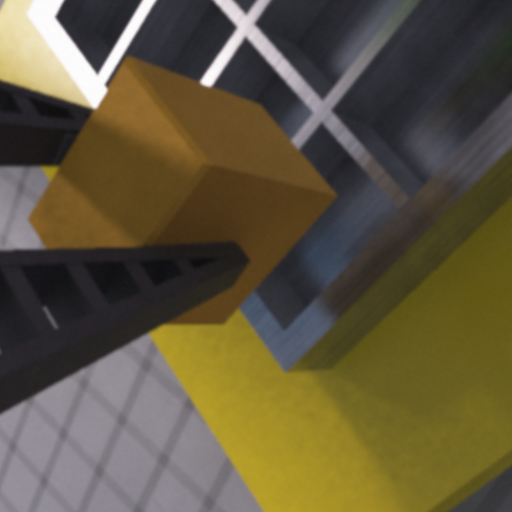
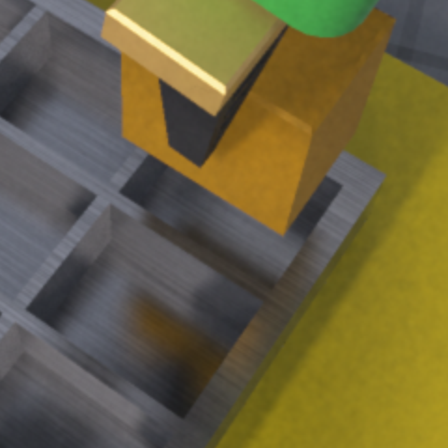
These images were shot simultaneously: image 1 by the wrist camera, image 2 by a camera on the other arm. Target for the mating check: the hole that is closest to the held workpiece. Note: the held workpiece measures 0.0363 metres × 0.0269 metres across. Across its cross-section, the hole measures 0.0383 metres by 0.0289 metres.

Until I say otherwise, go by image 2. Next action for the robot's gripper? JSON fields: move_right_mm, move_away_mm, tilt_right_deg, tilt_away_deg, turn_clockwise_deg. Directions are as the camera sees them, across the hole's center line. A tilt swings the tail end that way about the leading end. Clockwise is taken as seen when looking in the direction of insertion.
{"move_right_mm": 0.1, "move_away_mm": -0.1, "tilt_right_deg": 0, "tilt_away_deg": 0, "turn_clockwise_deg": 0}
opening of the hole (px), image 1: [302, 229]
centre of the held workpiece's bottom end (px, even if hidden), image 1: [244, 218]
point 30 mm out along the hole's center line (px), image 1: [221, 214]
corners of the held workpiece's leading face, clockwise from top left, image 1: [262, 111], [334, 196], [226, 318], [168, 236]
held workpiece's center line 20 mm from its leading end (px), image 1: [180, 207]
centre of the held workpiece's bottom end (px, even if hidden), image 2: [238, 136]
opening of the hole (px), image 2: [230, 189]
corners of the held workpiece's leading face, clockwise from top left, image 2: [200, 50], [348, 135], [280, 232], [128, 138]
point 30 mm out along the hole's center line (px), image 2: [242, 117]
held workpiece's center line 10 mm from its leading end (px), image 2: [243, 110]
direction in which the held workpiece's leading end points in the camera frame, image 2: [0.00, 0.49, 0.87]
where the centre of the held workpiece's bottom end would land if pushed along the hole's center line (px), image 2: [230, 188]
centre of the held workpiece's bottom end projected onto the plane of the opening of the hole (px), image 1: [302, 228]

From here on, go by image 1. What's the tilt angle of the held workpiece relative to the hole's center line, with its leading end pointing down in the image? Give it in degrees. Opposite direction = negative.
0

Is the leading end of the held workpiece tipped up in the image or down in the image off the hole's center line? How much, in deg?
0 degrees
